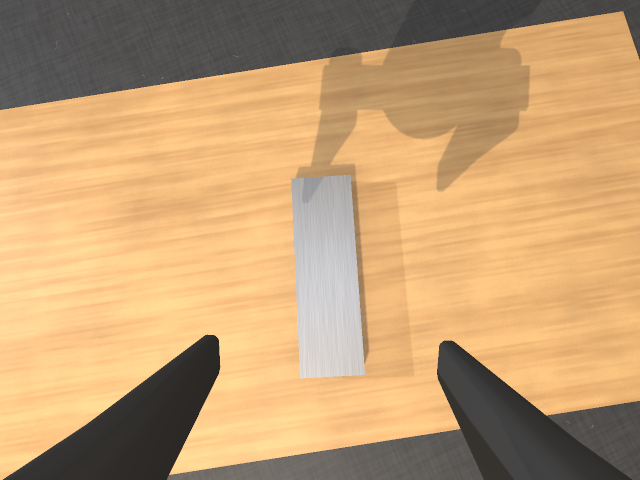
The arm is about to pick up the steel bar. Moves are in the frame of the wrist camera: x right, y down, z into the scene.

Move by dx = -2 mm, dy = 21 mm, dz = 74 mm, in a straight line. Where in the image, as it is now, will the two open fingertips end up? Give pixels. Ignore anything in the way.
(253, 347) and (390, 351)

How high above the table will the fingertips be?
38 mm

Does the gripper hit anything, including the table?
No
